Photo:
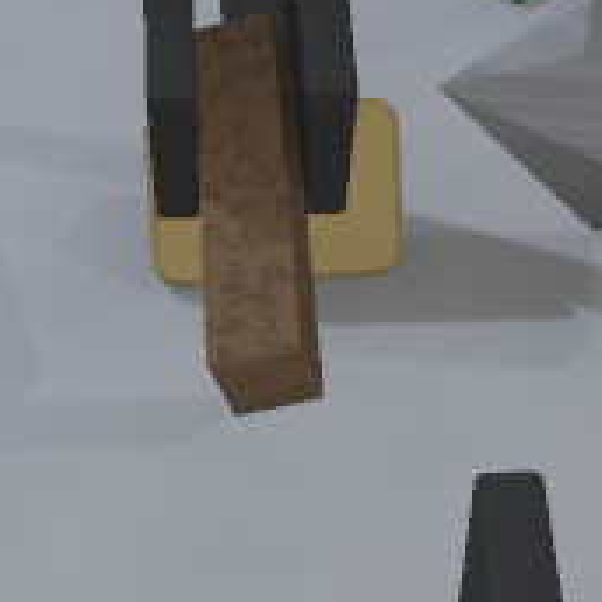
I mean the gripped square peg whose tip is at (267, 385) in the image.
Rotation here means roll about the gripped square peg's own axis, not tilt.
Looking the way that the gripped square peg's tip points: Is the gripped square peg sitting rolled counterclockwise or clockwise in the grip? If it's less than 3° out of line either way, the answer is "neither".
Clockwise
